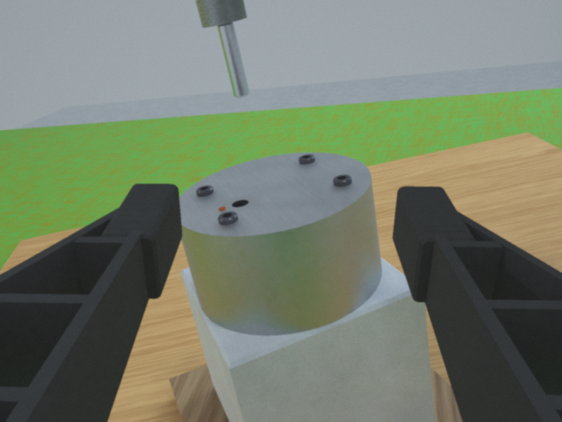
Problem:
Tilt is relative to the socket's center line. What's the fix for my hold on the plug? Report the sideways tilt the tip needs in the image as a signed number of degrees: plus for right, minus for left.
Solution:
-2°

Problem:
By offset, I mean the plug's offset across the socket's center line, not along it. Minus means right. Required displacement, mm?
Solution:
6 mm

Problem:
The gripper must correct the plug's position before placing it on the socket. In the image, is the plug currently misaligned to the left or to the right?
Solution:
To the right
